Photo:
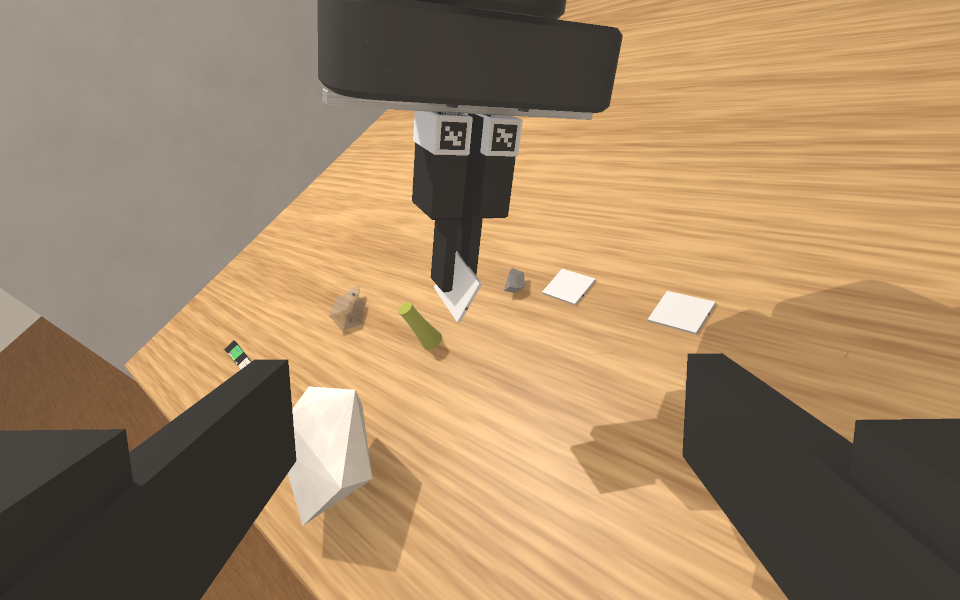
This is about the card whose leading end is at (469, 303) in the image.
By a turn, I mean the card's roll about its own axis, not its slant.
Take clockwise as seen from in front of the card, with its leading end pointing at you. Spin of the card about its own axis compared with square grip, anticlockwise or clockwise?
Clockwise
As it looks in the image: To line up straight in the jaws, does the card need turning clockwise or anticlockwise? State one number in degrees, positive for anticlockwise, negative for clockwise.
20
